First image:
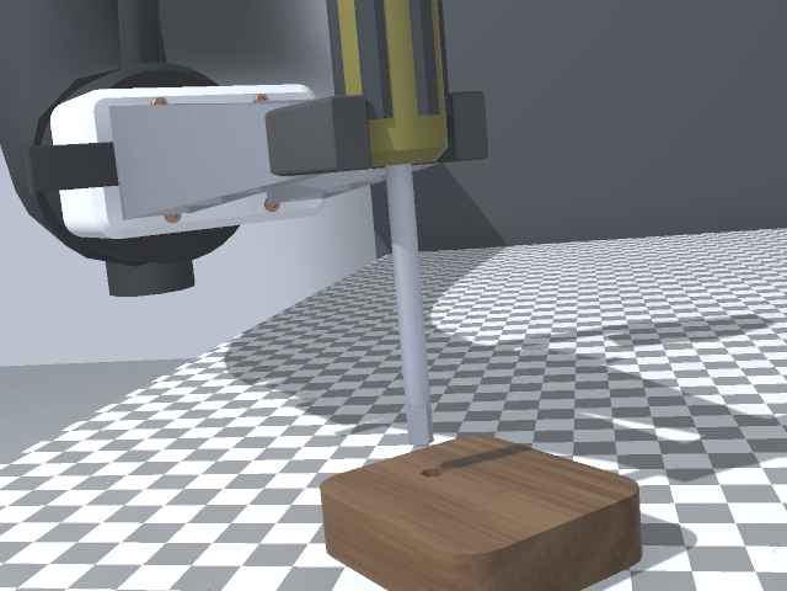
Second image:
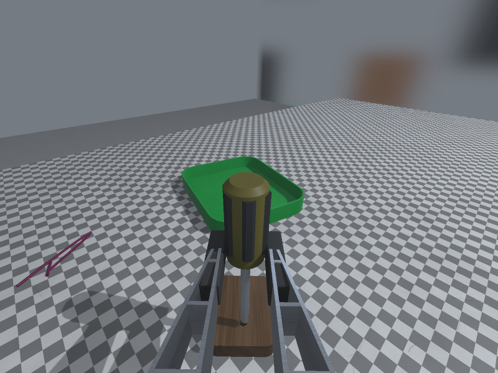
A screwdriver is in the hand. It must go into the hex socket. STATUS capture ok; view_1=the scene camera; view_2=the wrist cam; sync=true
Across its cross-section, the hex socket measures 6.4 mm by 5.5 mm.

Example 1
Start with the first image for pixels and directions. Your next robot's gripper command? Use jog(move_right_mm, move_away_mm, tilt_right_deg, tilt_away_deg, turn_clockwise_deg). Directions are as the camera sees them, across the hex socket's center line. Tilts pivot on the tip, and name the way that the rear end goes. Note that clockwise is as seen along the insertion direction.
jog(2.2, -1.1, 0, 0, 0)
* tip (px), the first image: (421, 443)
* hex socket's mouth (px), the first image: (433, 472)
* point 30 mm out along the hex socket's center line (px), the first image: (422, 347)
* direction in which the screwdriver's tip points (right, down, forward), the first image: [0.09, 0.99, 0.14]
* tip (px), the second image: (244, 319)
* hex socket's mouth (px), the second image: (243, 322)
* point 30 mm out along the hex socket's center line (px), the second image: (243, 297)
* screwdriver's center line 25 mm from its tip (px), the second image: (245, 298)
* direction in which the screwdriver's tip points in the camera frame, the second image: [-0.02, 0.86, 0.50]
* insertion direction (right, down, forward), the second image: [-0.02, 0.86, 0.50]
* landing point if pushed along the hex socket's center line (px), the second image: (244, 325)
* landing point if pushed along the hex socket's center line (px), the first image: (423, 471)

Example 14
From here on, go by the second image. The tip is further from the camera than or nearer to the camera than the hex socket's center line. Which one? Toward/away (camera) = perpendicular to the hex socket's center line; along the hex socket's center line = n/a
nearer

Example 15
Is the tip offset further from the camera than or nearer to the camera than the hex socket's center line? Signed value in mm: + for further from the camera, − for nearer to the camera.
-2.1
